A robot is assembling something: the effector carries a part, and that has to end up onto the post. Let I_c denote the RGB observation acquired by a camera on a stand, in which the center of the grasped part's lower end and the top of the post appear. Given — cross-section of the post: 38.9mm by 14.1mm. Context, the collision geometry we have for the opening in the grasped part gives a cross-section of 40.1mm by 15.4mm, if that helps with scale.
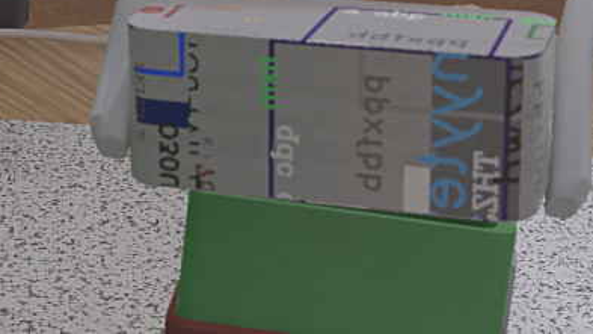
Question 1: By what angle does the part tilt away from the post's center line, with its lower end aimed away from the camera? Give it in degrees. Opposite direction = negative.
2
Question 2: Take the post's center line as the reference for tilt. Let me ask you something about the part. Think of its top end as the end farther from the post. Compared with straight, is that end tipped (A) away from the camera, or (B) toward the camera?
B
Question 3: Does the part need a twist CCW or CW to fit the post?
It needs an 11° twist CCW.
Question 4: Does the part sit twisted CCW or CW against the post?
It sits twisted 11° CW.
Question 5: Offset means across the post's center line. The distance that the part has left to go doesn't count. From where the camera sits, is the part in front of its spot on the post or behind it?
in front
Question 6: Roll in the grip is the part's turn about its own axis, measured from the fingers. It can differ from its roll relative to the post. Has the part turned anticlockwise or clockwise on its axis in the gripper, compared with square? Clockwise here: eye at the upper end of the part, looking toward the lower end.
Clockwise
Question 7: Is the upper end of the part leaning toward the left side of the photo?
Yes
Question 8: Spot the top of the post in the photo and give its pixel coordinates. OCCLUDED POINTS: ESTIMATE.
(353, 193)
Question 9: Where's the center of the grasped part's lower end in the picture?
(340, 175)
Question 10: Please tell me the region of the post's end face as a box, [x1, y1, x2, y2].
[187, 153, 518, 235]
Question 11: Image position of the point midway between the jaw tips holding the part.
(334, 177)
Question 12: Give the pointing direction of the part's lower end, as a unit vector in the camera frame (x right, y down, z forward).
[0.00, 0.98, 0.20]
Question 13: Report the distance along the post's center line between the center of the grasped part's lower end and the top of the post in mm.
10.7 mm
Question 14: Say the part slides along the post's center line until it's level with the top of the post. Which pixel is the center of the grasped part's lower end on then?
(328, 271)
